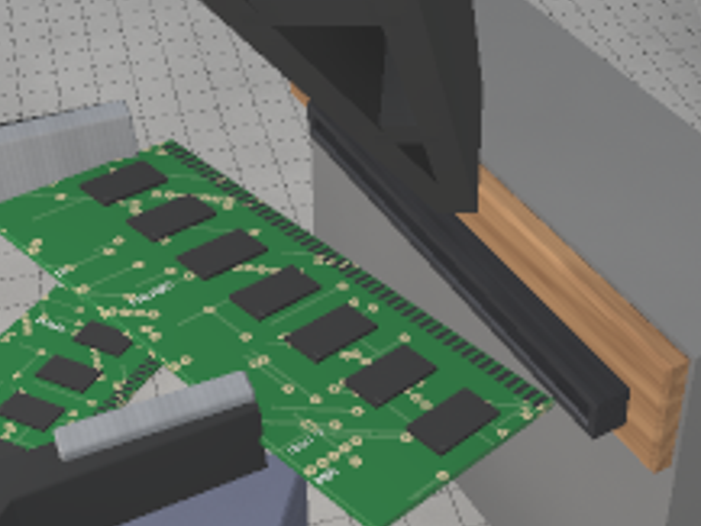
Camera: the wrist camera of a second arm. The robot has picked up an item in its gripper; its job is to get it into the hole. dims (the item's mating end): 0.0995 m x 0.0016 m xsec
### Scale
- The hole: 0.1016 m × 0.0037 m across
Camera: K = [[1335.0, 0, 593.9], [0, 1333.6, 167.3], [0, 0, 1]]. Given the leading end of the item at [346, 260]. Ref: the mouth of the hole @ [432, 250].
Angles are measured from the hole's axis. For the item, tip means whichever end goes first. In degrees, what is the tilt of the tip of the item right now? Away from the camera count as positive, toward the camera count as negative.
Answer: +15°
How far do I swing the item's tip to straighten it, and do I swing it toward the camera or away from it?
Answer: 15°, toward the camera
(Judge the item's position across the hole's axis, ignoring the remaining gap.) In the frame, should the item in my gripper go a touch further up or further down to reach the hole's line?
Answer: down
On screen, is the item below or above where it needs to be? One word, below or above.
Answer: above
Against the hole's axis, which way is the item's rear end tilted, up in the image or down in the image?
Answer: Down
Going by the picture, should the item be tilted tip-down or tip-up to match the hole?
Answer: tip-down
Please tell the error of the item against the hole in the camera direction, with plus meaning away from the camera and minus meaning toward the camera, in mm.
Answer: -3.7 mm
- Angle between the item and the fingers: 25 degrees
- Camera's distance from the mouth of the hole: 25.9 cm
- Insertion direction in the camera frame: [0.80, -0.28, 0.53]
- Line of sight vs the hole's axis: 66 degrees
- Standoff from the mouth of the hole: 18.5 mm
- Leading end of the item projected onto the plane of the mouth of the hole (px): [434, 230]
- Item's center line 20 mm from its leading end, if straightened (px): [243, 296]
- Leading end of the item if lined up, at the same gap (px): [345, 281]
